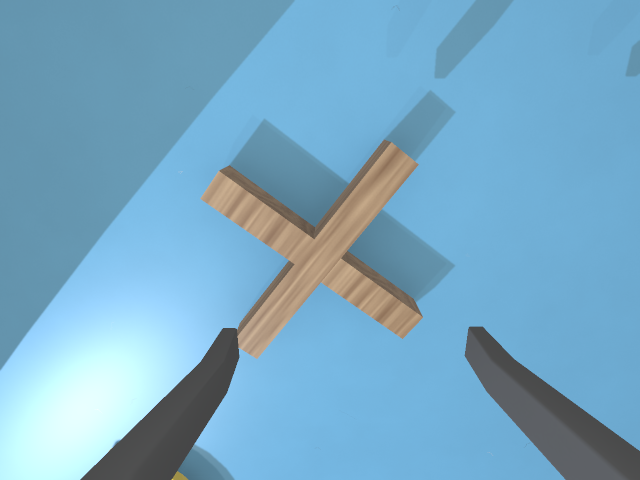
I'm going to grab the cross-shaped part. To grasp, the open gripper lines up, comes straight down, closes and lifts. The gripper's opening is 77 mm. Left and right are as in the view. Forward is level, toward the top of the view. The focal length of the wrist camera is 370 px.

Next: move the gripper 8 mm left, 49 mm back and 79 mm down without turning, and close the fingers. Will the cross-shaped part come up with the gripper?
No.

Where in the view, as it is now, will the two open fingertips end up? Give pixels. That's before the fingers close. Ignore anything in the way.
[259, 337] and [391, 336]

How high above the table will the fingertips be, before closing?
8 mm

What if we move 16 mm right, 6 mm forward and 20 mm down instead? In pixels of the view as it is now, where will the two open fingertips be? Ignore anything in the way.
[290, 301] and [491, 299]

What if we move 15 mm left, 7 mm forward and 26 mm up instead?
[157, 379] and [448, 377]

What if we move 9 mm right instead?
[266, 343] and [494, 342]

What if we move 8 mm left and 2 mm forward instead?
[215, 337] and [444, 336]

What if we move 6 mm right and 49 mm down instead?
[272, 282] and [439, 281]

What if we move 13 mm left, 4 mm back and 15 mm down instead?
[212, 329] and [414, 327]

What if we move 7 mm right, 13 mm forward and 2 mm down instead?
[258, 305] and [491, 304]
